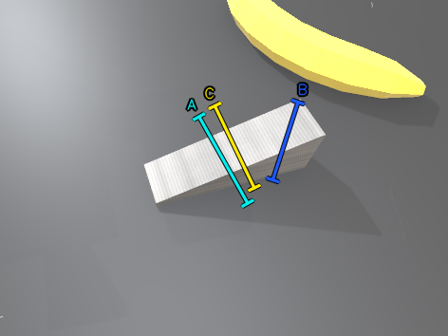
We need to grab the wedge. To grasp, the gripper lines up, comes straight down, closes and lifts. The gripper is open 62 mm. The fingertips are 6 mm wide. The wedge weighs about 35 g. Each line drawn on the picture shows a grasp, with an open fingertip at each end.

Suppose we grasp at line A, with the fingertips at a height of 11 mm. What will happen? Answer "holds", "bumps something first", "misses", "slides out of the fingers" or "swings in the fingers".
holds
